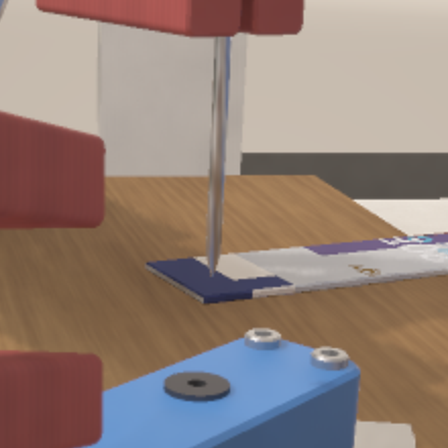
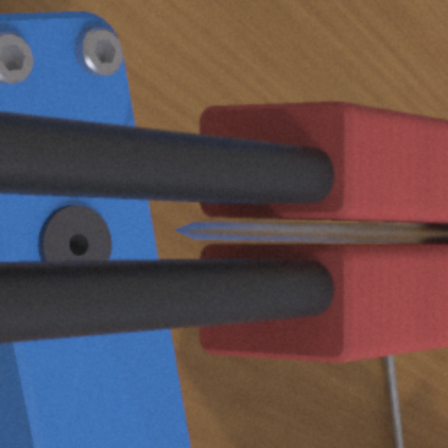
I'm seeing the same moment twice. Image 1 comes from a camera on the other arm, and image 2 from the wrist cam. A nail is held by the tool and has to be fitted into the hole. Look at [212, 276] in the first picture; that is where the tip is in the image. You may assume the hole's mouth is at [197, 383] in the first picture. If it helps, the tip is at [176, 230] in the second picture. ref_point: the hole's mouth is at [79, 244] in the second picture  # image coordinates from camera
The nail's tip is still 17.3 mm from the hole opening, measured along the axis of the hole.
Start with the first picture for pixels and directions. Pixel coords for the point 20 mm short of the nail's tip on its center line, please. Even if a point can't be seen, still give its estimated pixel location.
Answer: [218, 148]
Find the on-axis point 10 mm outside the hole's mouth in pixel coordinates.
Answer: [199, 323]
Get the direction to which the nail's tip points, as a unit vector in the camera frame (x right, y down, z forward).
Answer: [-0.05, 0.94, 0.32]
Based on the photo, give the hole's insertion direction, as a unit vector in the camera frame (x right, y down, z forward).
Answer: [-0.05, 0.94, 0.32]
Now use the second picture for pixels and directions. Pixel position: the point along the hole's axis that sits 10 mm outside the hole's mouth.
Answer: [134, 245]
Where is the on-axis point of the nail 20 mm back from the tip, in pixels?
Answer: [300, 231]
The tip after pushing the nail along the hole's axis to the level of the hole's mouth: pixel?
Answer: [78, 228]
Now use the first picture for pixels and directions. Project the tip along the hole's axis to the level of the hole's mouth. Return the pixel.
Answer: [207, 380]
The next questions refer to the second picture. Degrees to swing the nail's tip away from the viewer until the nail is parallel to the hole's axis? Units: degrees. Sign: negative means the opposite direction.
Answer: 0
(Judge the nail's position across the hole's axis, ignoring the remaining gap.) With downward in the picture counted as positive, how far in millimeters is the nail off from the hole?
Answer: -2.1 mm
